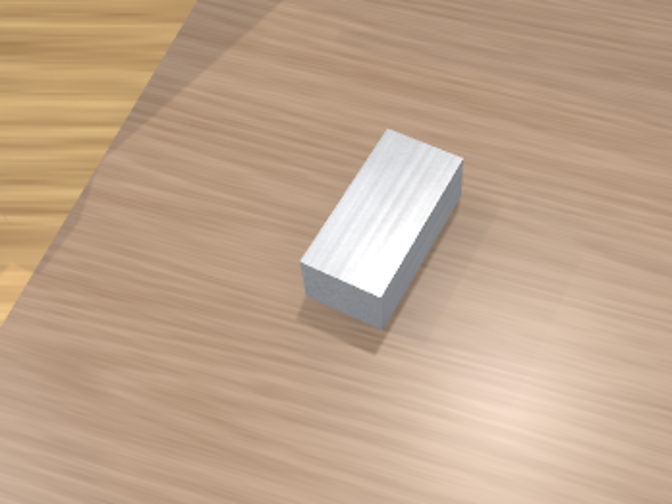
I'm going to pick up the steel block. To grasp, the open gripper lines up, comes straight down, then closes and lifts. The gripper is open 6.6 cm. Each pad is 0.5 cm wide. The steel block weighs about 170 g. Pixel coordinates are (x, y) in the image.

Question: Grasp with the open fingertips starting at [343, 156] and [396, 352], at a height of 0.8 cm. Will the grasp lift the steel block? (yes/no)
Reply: yes
